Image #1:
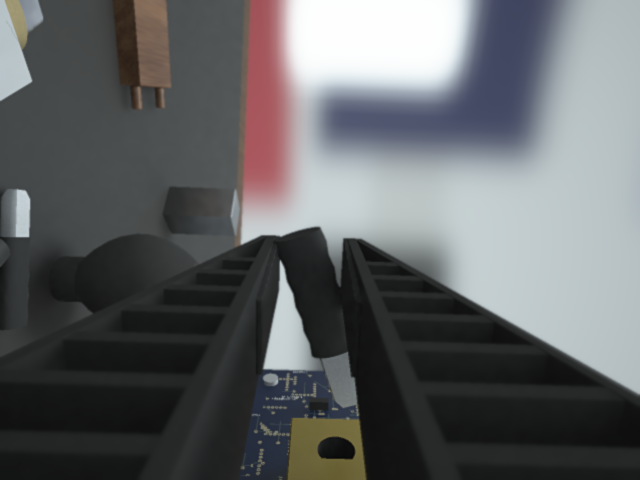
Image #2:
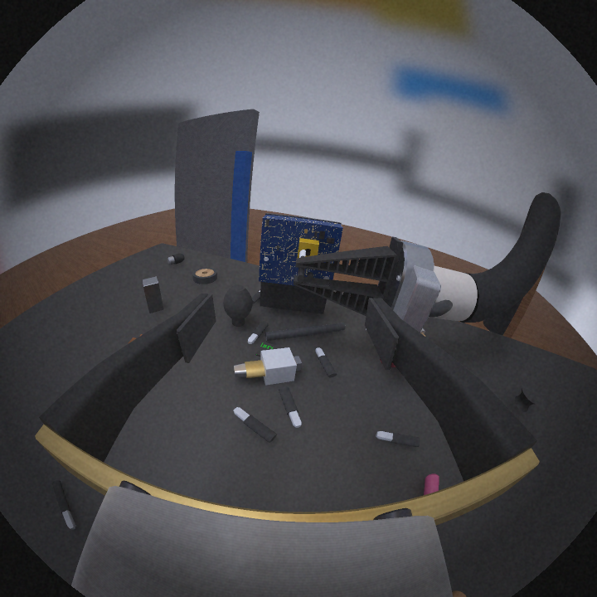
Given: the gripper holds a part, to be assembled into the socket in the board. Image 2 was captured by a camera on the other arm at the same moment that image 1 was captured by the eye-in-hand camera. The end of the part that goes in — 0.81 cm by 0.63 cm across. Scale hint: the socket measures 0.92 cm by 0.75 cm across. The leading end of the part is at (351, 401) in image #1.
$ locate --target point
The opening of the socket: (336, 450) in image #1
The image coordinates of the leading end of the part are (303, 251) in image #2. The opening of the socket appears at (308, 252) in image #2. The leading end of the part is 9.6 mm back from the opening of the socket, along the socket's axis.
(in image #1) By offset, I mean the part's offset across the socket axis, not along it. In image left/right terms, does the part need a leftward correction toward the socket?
Yes
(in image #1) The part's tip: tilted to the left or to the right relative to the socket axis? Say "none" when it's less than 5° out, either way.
Right
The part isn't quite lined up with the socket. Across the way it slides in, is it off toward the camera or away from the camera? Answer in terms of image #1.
away
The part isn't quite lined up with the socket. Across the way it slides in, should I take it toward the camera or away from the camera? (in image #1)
toward
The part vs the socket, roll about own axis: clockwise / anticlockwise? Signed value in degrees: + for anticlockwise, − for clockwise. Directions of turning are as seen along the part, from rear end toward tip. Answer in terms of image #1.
0
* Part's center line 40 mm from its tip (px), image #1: (303, 253)
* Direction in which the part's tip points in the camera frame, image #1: [0.28, 0.92, 0.27]
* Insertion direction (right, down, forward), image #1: [-0.04, 0.96, 0.29]
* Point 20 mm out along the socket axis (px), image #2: (307, 258)
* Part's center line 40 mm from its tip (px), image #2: (300, 275)
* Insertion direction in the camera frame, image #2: [0.04, -0.50, 0.87]
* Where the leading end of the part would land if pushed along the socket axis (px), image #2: (303, 248)
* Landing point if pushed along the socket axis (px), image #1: (348, 434)
